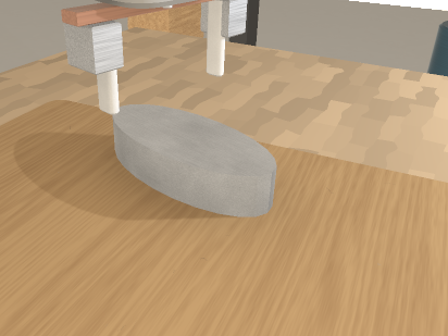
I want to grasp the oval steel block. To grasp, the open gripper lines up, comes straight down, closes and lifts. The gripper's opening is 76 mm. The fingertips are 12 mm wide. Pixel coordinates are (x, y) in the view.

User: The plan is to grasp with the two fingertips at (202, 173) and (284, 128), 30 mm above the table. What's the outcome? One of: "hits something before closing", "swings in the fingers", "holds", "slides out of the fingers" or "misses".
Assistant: misses
